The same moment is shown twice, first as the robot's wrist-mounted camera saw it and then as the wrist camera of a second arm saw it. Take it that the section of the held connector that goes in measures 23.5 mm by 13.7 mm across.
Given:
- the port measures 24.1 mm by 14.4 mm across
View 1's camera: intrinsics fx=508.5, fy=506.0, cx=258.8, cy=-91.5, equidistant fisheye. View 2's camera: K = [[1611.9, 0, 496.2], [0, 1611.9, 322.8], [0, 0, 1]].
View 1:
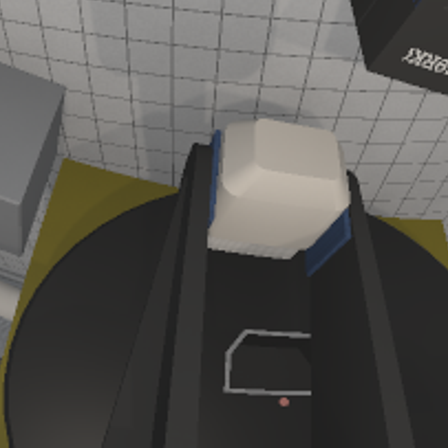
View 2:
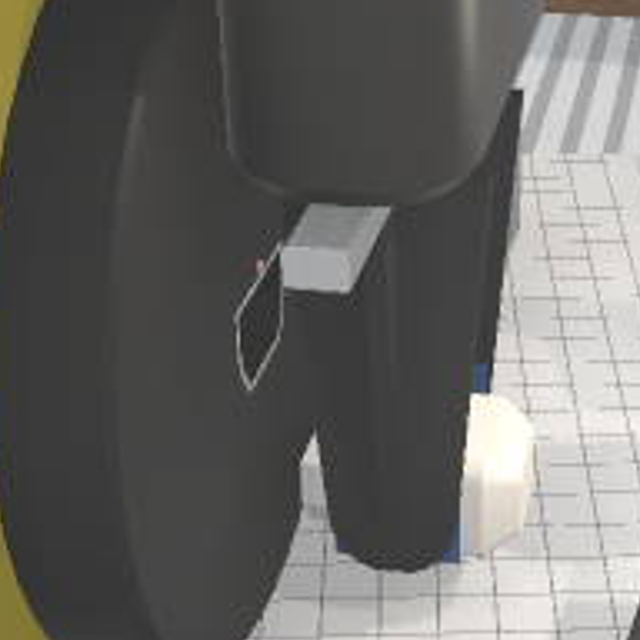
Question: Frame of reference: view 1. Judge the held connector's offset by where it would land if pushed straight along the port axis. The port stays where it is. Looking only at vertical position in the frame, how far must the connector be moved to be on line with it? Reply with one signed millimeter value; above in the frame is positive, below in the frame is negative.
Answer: -33.6 mm

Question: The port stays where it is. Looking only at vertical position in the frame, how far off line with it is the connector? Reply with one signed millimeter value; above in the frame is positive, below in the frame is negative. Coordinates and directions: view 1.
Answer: +33.6 mm

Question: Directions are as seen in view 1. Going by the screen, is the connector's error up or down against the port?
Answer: The error is up on the screen.

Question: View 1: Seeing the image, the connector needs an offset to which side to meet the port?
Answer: The right
